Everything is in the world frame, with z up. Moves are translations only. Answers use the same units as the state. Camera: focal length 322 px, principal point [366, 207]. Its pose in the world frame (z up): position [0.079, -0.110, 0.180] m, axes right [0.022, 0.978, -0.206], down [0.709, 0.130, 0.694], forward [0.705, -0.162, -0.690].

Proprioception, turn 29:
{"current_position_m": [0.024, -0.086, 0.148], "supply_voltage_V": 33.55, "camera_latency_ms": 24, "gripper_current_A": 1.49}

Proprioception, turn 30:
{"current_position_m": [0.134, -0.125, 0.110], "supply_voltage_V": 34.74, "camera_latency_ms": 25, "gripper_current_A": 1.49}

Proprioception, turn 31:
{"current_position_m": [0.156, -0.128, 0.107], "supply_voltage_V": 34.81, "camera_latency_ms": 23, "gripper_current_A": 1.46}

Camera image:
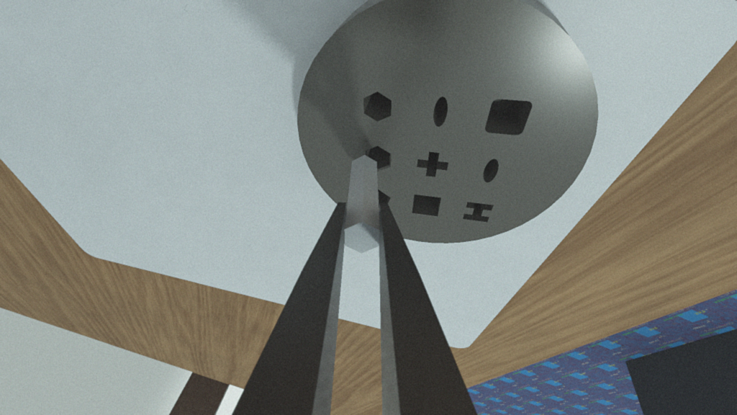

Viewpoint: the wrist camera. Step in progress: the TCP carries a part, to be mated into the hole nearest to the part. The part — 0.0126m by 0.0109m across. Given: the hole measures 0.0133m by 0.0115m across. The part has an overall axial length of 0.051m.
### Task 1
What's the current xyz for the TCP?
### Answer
[0.156, -0.128, 0.107]

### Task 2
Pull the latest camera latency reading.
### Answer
23 ms
